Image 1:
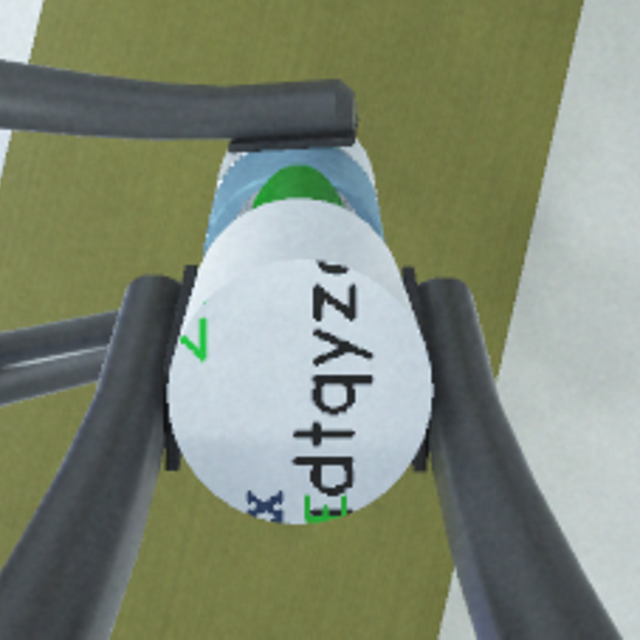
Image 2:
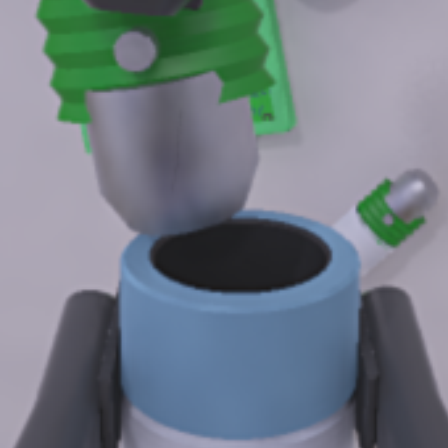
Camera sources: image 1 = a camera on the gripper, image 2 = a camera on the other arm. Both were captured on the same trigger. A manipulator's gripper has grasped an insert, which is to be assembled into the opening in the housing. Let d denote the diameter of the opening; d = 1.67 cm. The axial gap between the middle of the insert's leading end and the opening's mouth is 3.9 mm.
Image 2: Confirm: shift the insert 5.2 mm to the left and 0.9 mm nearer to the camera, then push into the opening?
No. That move goes the wrong way. Swing the insert's tail end 11° to the right and 2° nearer to the camera, pivoting on its leading end. Move the insert 5.2 mm to the right and 0.9 mm nearer to the camera. Then push it straight in.
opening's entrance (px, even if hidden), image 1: (295,259)
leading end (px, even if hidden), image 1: (296,234)
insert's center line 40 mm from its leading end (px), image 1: (299,358)
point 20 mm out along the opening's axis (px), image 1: (293,345)
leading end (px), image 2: (187,210)
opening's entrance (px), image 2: (240,252)
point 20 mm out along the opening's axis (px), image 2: (243,49)
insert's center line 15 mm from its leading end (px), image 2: (158,60)
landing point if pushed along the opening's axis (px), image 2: (187,248)
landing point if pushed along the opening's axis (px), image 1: (296,220)

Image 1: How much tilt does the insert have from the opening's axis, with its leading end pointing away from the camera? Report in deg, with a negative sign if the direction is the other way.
11

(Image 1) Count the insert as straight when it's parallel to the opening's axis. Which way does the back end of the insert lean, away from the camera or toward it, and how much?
Toward the camera, 11 degrees.
